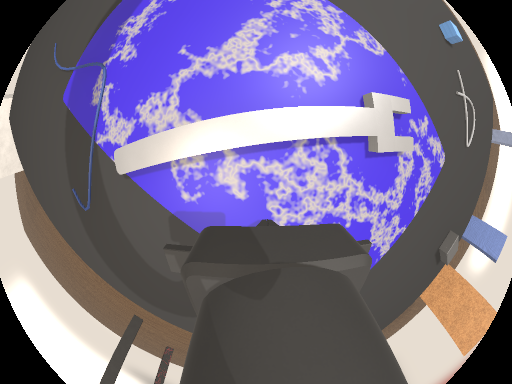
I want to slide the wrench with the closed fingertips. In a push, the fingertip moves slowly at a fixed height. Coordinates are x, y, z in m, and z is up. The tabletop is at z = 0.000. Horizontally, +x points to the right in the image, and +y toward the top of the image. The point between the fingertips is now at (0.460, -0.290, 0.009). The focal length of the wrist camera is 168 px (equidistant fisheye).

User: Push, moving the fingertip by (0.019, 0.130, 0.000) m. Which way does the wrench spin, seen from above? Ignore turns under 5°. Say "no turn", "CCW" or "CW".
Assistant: CW
